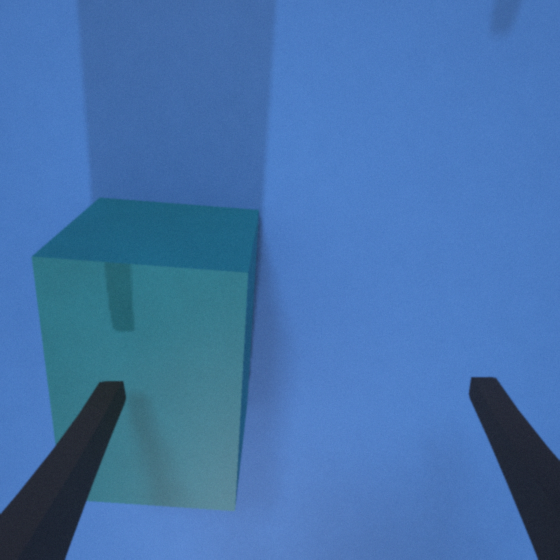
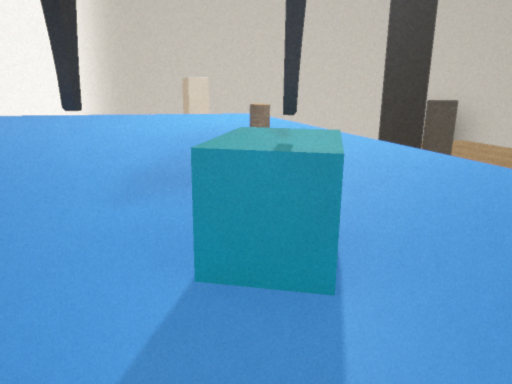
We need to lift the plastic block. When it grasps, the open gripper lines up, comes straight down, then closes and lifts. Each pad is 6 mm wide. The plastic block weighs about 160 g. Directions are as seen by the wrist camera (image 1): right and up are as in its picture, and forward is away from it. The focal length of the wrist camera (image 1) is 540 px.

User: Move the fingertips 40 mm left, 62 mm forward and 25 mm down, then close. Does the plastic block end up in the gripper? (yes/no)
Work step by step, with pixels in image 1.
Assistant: Open fingertips: [59, 425] and [287, 423]
Their height above the table: 12 mm
Way in: clear.
The fingers overlap it by 36 mm from their tips.
Width at the pads: 48 mm
Once gripped, the pads press on it head-on.
Weight: about 160 g
Center of mass: [164, 348], 37 mm horizontally from the middle of where it's gripped
The pads can hold that.
Answer: yes
